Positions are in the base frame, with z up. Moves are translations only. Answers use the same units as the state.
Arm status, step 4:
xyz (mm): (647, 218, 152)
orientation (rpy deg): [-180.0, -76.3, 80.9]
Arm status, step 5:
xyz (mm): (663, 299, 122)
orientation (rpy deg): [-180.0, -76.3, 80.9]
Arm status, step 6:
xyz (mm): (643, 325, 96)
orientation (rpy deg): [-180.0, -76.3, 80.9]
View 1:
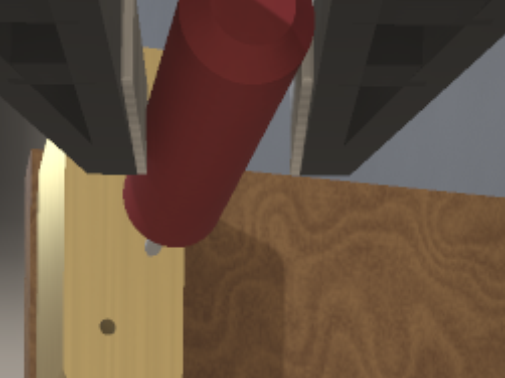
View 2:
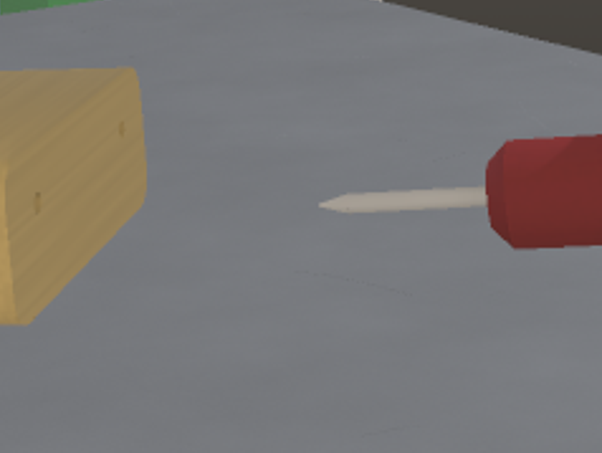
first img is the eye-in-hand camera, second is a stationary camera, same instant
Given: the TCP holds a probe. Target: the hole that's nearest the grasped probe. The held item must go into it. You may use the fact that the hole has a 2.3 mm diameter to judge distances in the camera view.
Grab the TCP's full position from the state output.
(643, 325, 96)
